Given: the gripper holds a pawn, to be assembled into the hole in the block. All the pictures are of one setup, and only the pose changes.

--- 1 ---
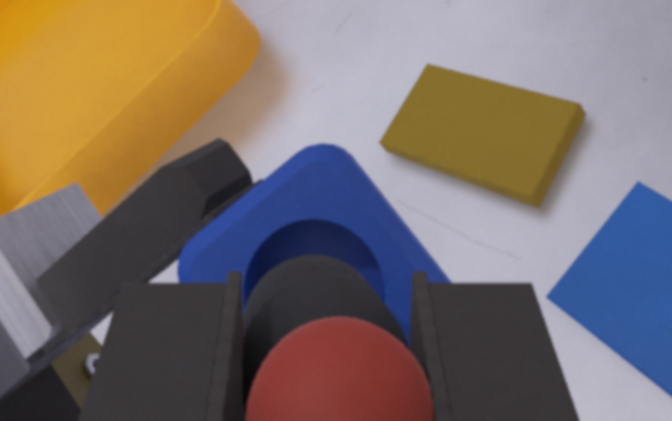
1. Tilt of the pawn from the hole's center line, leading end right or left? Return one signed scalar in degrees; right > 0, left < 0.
-8

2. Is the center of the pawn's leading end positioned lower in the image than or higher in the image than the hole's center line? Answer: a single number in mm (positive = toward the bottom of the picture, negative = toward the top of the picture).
1.7

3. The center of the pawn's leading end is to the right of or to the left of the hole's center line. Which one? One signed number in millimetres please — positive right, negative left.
0.8

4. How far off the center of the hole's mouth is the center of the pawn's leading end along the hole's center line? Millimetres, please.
Hard to tell when looking along the axis: about 3 to 16 mm. A side view would help.

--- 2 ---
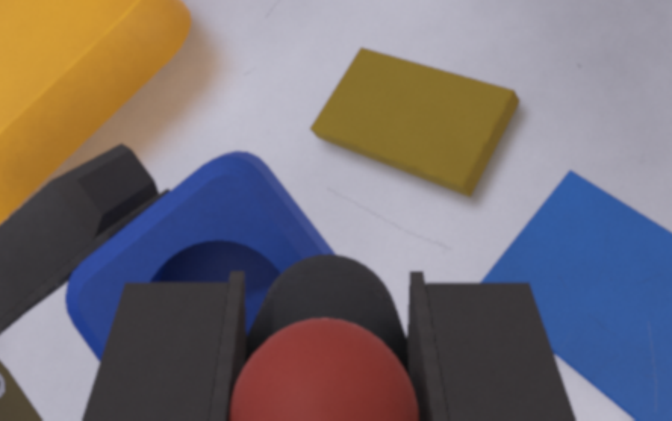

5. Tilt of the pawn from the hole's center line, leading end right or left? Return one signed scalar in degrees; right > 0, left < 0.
1

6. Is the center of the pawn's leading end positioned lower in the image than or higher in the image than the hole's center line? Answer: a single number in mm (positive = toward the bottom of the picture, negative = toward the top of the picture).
0.1

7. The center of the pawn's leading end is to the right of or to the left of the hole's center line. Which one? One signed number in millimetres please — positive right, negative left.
12.6

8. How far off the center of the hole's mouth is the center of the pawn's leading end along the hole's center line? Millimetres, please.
Hard to tell when looking along the axis: about 0 to 5 mm. A side view would help.

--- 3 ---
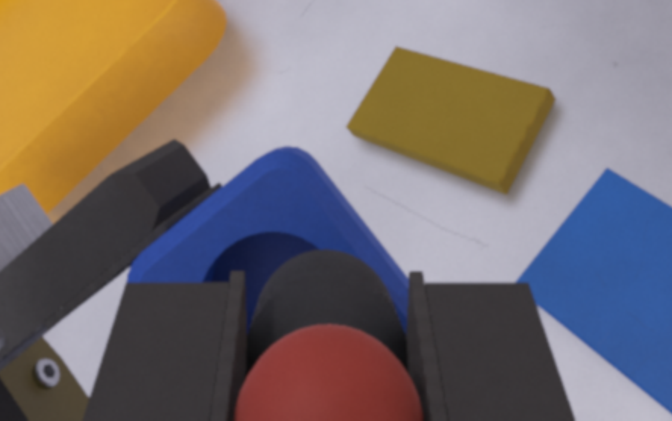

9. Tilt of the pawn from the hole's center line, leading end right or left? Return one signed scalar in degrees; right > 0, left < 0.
-2

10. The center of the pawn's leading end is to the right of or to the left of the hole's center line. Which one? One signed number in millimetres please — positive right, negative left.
6.3

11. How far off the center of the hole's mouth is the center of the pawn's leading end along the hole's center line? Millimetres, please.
Hard to tell when looking along the axis: about 0 to 9 mm. A side view would help.

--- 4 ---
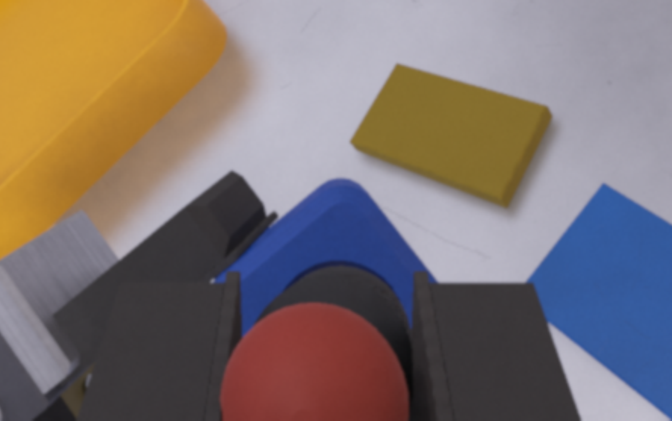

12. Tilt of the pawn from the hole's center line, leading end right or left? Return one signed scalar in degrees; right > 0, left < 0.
5

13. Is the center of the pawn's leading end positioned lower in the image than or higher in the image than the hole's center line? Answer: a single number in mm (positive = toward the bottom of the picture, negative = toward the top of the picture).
-3.2

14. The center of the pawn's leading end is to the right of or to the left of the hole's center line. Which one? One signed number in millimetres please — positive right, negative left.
-0.1

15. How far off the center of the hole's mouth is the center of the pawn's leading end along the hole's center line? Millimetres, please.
Hard to tell when looking along the axis: about 8 to 21 mm. A side view would help.

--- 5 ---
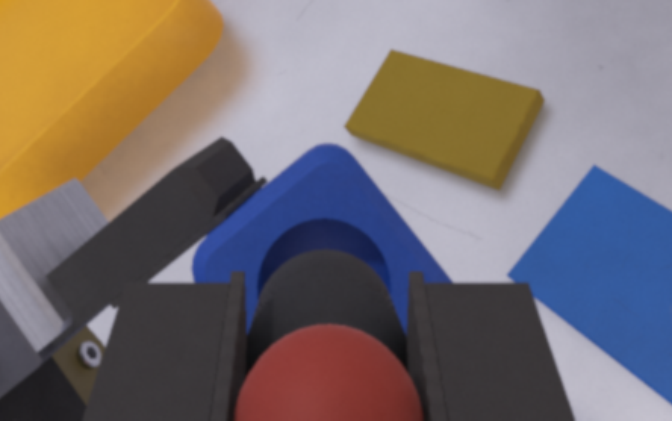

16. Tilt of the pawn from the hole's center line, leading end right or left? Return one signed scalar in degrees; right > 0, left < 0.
0

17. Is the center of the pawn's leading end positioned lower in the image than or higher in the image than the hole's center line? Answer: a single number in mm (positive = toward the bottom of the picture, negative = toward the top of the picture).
0.0

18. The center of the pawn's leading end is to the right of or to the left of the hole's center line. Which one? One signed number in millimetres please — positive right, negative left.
0.0

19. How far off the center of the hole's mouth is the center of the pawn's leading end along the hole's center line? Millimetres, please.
Hard to tell when looking along the axis: about 9 to 22 mm. A side view would help.

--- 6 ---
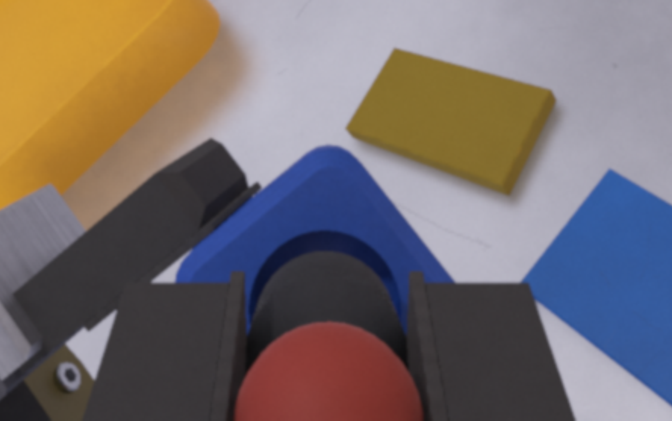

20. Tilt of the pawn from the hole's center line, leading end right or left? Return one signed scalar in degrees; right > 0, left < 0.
0

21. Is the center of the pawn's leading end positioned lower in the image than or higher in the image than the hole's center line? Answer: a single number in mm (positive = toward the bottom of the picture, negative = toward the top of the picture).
0.5

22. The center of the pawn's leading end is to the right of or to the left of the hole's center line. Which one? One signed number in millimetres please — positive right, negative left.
0.0

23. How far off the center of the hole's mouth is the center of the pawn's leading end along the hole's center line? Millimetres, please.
Hard to tell when looking along the axis: about 0 to 8 mm. A side view would help.

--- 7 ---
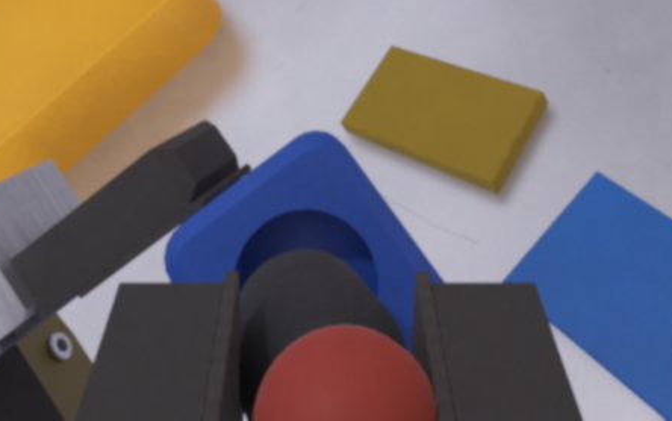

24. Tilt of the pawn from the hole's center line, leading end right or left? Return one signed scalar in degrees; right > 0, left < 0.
-6

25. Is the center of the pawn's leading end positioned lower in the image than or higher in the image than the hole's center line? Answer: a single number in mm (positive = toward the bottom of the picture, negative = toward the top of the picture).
2.1

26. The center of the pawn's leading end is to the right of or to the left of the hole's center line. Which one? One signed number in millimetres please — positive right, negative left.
-0.1

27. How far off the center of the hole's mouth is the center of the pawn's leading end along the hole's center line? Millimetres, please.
Hard to tell when looking along the axis: about 1 to 13 mm. A side view would help.

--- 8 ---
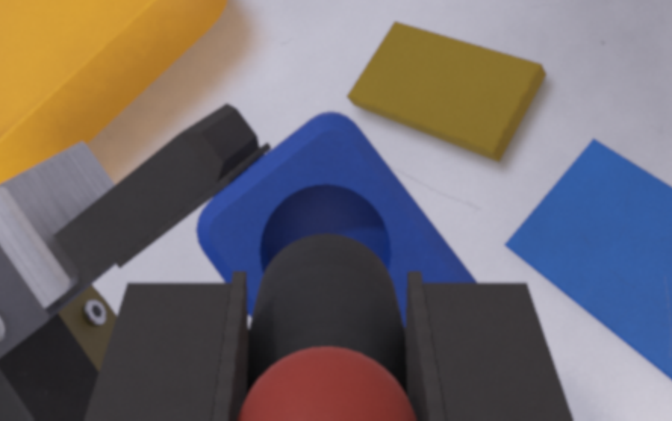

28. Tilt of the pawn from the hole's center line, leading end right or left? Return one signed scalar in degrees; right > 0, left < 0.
0

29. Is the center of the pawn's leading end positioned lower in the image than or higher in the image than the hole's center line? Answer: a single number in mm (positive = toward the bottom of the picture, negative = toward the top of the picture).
1.7

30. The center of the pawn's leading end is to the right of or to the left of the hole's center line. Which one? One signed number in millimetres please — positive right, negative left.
0.0

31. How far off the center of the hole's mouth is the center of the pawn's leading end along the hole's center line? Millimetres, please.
Hard to tell when looking along the axis: about 11 to 24 mm. A side view would help.
